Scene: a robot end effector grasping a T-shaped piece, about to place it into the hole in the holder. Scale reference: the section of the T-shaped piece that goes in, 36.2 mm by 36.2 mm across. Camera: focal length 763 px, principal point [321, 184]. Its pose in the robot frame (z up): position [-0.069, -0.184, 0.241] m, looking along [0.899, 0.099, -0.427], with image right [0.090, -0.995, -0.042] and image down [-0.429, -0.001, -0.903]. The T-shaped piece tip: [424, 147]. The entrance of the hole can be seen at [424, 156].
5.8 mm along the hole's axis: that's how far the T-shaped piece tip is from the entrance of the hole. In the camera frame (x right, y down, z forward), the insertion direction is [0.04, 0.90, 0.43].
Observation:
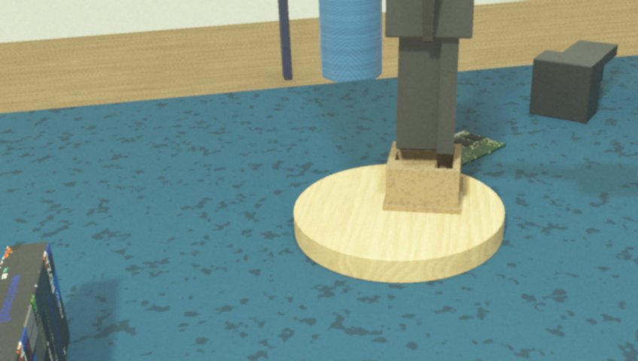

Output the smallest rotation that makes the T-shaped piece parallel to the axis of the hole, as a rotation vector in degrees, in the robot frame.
[-2, -9, 0]

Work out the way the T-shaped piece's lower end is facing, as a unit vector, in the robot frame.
[-0.15, 0.03, -0.99]

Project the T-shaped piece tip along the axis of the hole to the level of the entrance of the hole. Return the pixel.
[424, 156]

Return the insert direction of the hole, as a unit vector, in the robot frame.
[0.00, 0.00, -1.00]

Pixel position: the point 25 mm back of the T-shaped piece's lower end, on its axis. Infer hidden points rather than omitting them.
[426, 109]

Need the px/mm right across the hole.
1.6

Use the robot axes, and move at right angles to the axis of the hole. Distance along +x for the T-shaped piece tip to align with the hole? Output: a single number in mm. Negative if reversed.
0.2

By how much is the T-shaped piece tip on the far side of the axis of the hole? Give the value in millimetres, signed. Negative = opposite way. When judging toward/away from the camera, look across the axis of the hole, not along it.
-0.2

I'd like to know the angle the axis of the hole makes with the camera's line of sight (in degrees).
67

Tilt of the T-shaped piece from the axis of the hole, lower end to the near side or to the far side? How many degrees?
9 deg to the near side

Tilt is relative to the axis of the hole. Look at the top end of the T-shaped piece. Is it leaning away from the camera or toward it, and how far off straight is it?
Away from the camera, 9 degrees

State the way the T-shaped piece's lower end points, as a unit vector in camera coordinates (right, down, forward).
[0.00, 0.96, 0.29]
